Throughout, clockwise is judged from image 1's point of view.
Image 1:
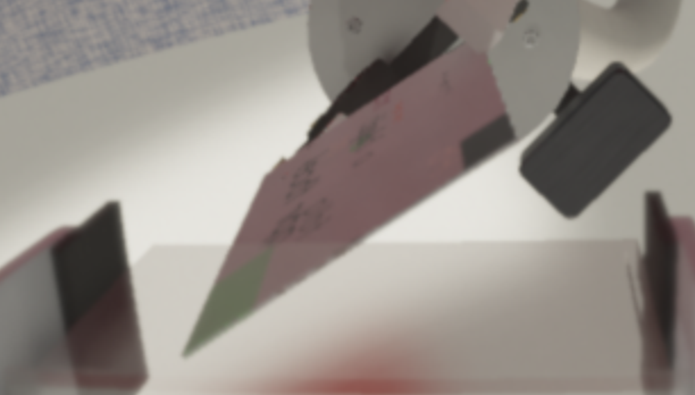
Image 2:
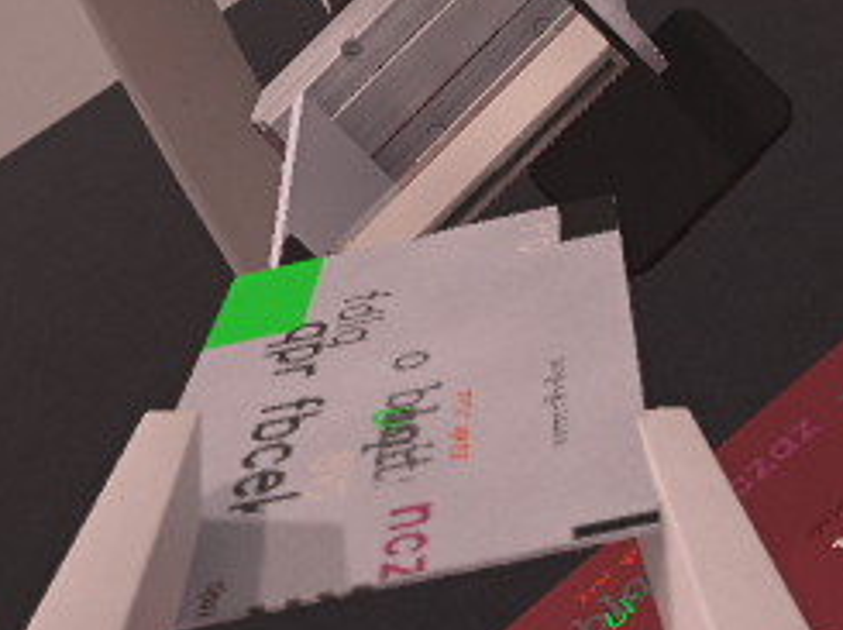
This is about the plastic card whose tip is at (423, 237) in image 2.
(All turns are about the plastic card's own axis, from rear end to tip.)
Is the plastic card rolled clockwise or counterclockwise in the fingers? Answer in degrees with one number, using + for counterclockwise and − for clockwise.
-14.1
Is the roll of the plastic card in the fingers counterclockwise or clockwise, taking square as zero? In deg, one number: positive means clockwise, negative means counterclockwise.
14.1
